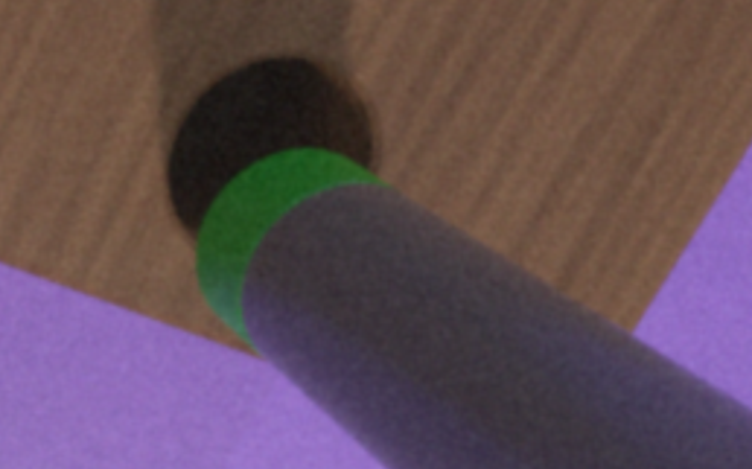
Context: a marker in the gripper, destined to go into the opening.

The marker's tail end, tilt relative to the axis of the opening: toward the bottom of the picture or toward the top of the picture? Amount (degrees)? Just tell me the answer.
down, 1.0°
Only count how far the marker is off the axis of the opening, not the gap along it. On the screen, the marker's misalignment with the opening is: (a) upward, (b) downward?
(b) downward
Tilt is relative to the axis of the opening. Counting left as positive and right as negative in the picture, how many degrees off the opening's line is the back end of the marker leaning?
-3.7°
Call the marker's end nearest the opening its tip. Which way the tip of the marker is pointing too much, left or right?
It points too much to the left.
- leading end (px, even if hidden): (284, 241)
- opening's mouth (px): (272, 163)
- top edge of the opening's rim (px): (289, 58)
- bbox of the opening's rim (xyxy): [169, 58, 374, 264]
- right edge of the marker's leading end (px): (365, 239)
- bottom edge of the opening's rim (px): (255, 264)
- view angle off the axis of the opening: 22.4°
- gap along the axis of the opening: 6.8 mm
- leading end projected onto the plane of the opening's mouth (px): (261, 221)
